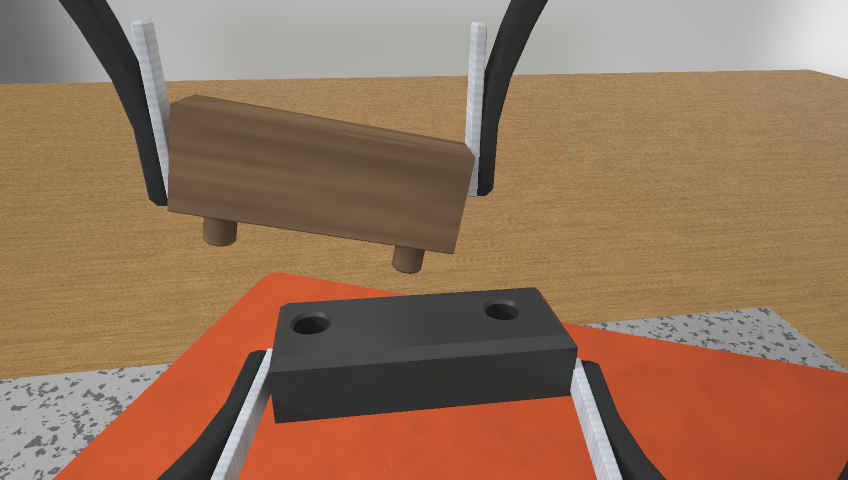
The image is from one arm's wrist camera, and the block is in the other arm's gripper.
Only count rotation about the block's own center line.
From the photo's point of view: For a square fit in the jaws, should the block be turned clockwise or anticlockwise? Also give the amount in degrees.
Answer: Anticlockwise, 3 degrees
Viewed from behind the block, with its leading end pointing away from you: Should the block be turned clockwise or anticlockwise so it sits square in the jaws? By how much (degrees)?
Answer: Anticlockwise, 3 degrees
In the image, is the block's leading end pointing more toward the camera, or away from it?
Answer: Away
